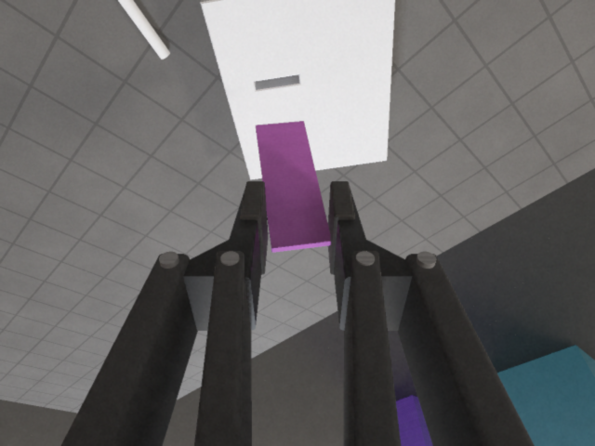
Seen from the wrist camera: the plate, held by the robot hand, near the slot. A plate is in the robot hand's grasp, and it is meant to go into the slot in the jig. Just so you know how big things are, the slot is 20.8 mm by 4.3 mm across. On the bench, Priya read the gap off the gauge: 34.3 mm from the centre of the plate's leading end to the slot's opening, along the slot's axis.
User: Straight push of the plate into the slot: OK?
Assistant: Not yet. Tilt the plate's rear end 5° to the left and 10° nearer to the camera, pivoting on its tip. Twist it 7° anticlockwise, as seen from its rear end. Then slide it straight in.
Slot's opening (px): (277, 82)
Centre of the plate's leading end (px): (279, 125)
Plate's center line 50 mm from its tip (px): (299, 231)
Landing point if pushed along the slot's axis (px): (276, 83)
